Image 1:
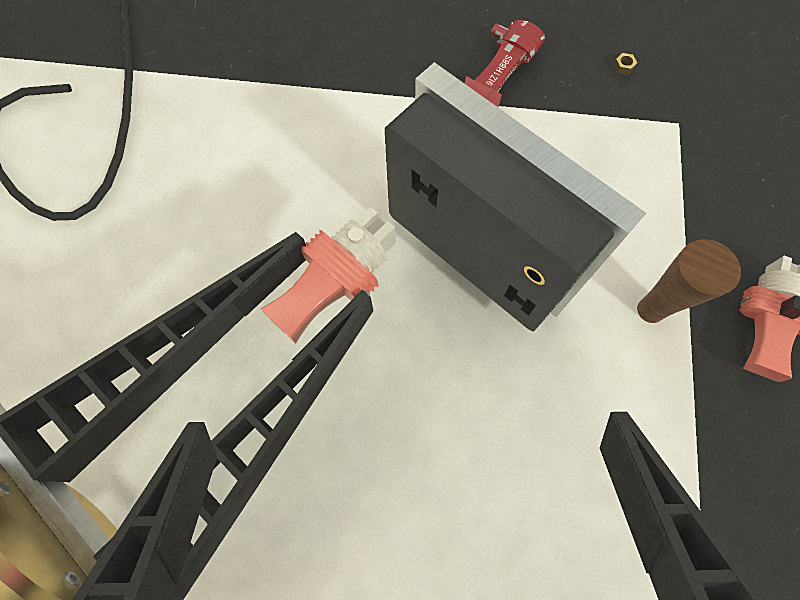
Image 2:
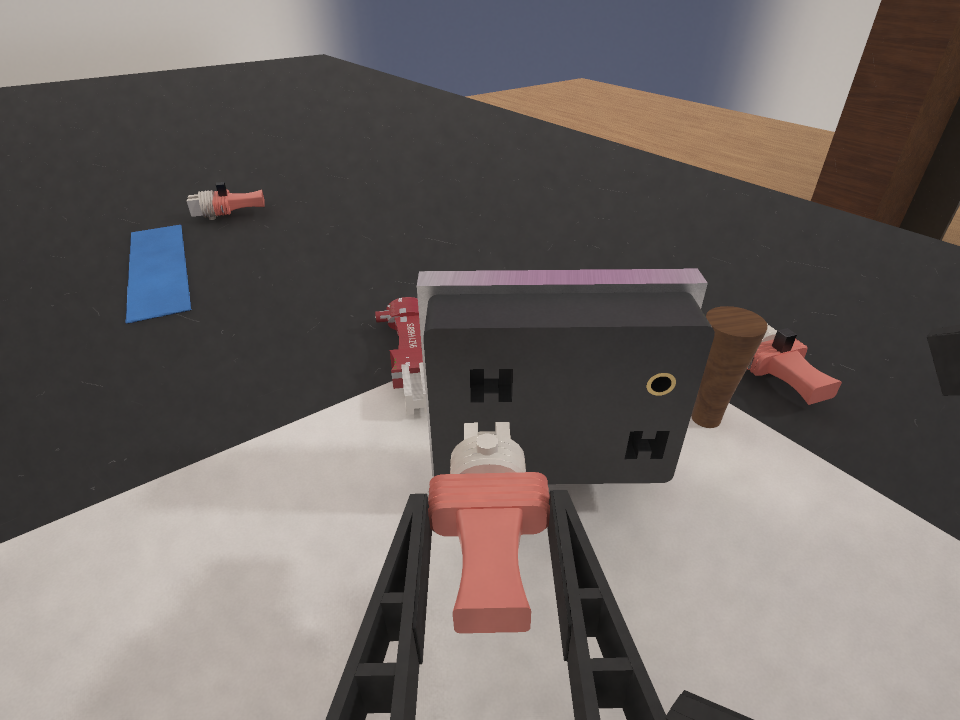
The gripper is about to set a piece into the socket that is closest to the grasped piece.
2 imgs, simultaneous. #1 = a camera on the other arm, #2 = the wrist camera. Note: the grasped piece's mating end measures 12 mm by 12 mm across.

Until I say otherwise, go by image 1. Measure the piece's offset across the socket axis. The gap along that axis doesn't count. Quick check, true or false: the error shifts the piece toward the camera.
False
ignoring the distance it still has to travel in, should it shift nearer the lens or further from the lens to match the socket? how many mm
nearer the lens, 2.7 mm
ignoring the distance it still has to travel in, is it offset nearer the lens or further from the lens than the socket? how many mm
further from the lens, 2.7 mm
